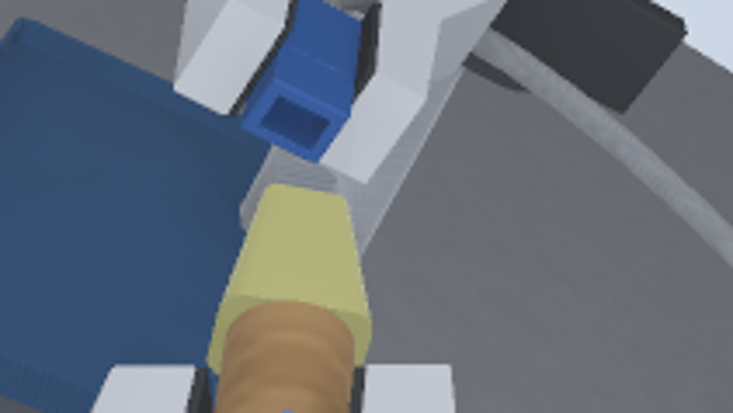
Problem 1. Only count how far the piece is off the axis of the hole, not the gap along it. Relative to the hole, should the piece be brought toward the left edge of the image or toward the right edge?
It should be brought toward the left edge.
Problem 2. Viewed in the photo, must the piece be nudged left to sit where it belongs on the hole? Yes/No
Yes
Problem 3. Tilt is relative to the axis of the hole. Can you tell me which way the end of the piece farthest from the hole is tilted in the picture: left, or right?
Right
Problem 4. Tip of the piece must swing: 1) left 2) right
2
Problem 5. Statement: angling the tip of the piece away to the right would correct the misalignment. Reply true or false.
true
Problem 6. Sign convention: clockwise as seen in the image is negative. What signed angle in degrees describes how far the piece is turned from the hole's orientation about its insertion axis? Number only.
17
